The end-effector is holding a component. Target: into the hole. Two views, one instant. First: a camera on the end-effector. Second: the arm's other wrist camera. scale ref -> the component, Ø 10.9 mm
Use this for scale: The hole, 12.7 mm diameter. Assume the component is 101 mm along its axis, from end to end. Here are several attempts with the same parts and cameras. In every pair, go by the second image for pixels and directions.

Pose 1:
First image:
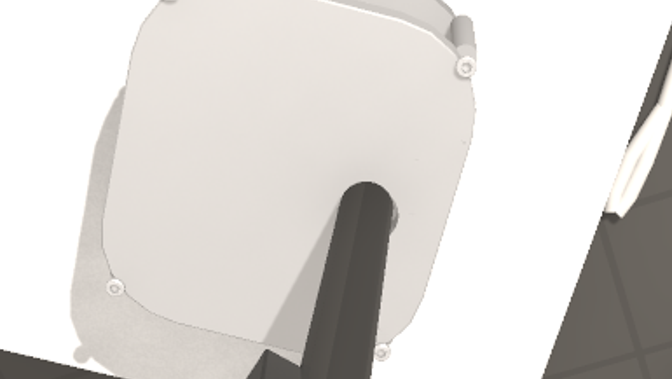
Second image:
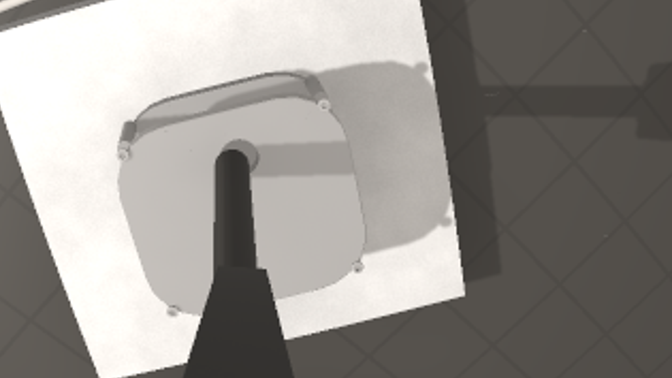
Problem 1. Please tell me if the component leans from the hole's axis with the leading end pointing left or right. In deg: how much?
2° right
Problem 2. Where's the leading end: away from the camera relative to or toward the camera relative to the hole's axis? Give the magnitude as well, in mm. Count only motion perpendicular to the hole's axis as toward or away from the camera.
1.2 mm away
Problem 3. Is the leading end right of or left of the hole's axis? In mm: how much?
2.6 mm left
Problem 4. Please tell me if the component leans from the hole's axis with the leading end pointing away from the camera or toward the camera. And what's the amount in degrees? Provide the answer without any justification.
2° toward
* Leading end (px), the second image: (231, 165)
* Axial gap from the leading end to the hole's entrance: 2.4 mm

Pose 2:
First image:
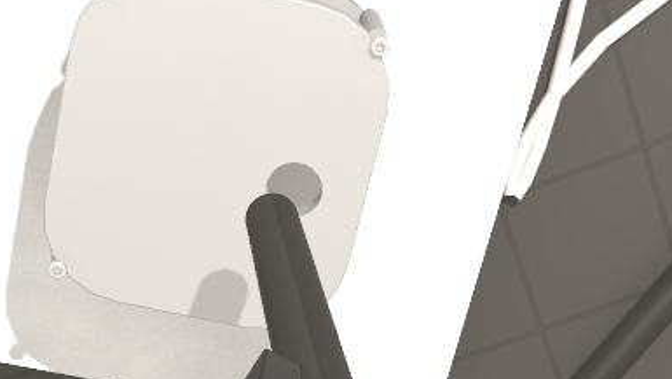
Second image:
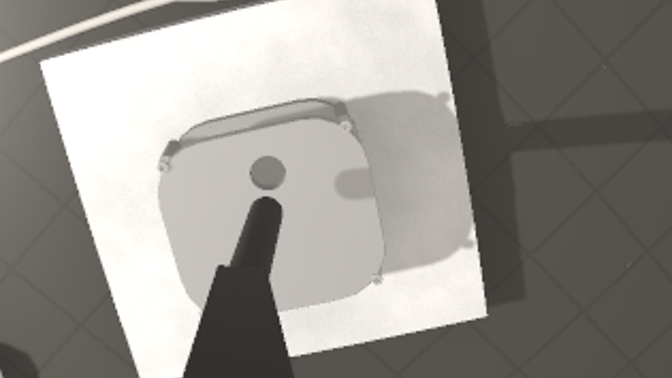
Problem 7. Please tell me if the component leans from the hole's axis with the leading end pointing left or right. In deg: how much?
3° right
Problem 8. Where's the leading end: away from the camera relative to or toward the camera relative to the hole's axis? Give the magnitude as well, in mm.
5.5 mm away
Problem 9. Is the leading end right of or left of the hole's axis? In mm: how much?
0.4 mm right
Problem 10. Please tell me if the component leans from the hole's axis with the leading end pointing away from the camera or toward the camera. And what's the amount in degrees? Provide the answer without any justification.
3° away
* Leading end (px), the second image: (266, 212)
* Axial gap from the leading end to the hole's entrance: 26.5 mm

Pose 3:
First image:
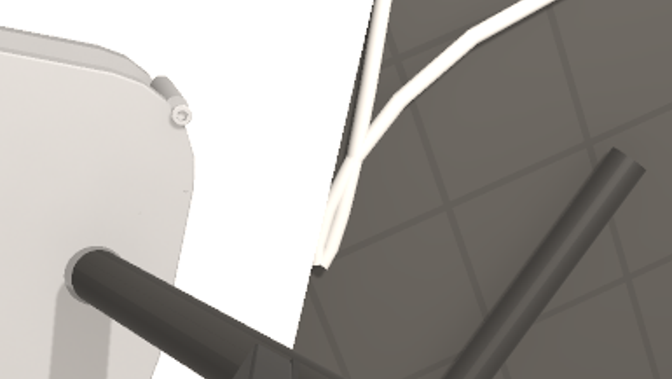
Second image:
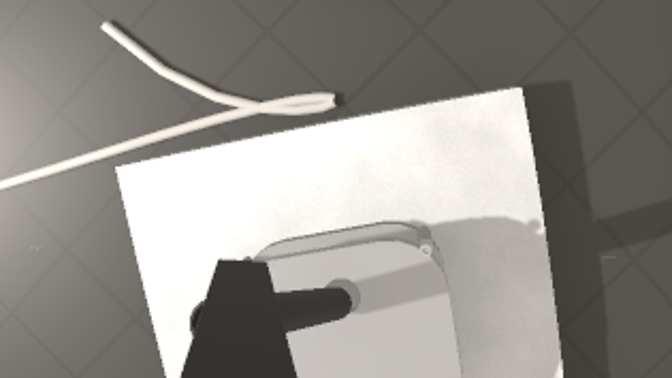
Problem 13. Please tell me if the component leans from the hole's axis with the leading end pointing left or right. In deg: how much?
13° right
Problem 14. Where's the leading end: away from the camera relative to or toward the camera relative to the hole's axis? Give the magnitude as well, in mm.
1.1 mm away
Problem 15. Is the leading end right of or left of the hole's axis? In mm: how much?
1.4 mm left
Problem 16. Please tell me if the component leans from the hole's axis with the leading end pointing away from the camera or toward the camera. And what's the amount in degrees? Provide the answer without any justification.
10° away
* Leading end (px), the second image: (335, 303)
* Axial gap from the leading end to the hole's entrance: 5.8 mm

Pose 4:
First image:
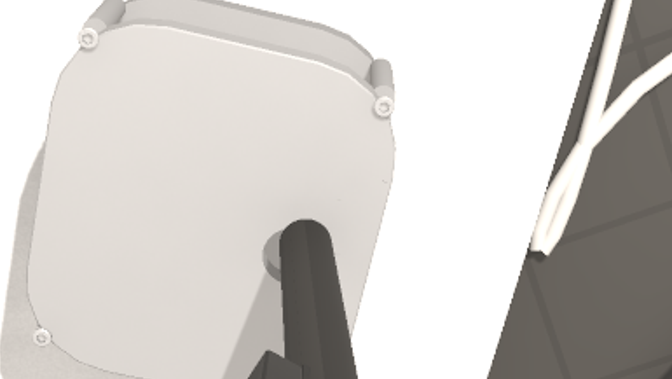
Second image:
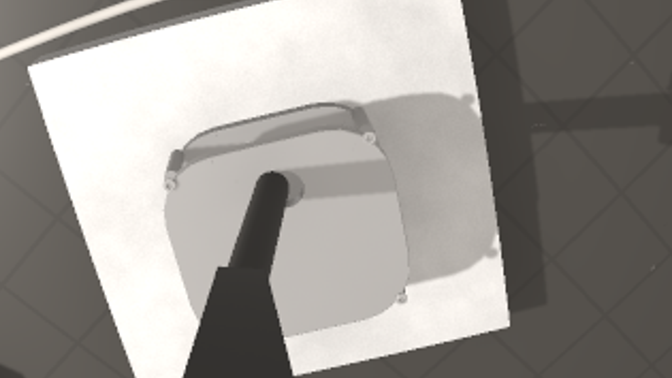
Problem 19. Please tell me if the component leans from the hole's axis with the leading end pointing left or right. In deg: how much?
6° right
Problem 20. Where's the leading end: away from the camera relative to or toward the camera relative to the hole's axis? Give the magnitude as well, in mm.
1.3 mm toward
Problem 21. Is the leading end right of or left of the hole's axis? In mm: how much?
3.8 mm left
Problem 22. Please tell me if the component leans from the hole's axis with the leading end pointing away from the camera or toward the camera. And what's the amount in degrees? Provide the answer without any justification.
1° away
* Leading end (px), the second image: (272, 187)
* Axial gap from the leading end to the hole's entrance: 0.8 mm

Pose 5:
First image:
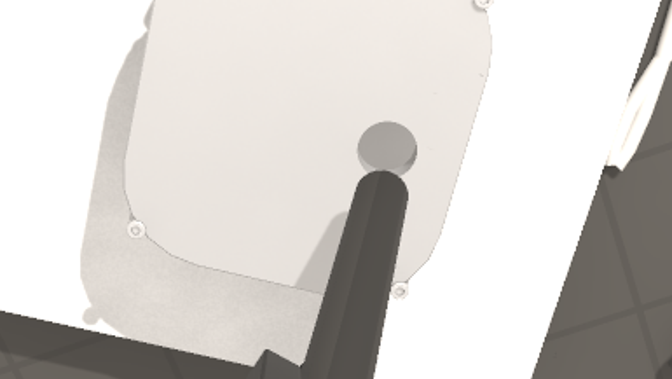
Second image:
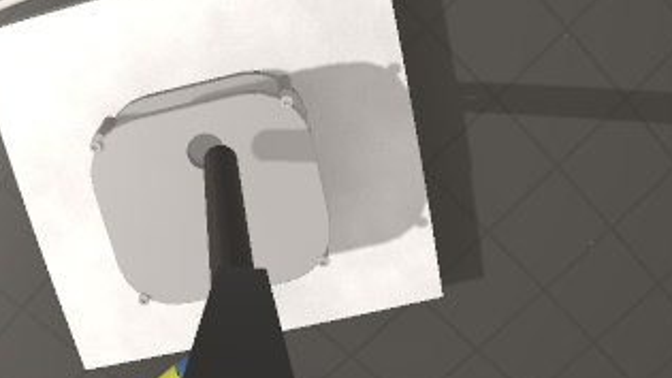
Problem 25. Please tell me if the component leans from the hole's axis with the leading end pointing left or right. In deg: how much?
5° left
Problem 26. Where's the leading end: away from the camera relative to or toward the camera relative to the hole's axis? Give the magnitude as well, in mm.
2.0 mm toward
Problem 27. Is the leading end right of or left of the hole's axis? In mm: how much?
5.1 mm right
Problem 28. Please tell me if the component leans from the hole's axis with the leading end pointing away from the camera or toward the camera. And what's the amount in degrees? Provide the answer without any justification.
4° toward
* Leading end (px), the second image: (220, 160)
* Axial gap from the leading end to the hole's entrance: 13.5 mm
